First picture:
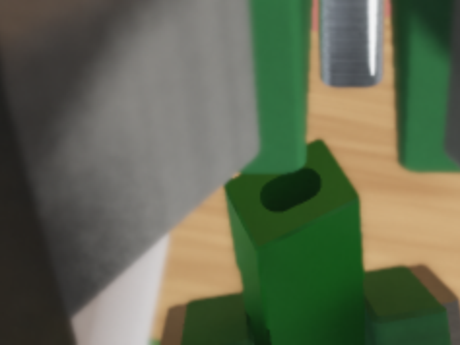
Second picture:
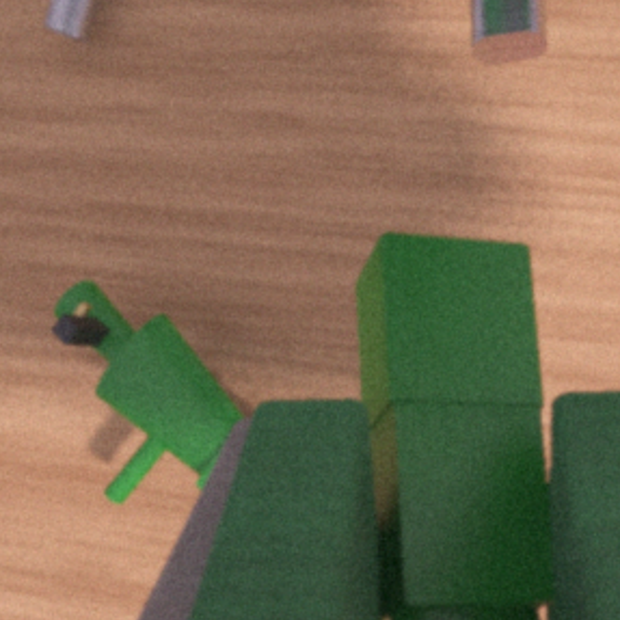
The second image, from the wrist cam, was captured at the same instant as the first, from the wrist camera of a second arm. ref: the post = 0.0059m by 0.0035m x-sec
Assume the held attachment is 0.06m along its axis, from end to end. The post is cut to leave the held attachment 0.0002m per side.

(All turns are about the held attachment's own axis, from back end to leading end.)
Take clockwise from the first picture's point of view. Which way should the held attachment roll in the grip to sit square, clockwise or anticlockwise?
Clockwise
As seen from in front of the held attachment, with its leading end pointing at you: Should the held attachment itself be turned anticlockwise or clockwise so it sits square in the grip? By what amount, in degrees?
18.4° clockwise
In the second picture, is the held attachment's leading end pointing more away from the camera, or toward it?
Away
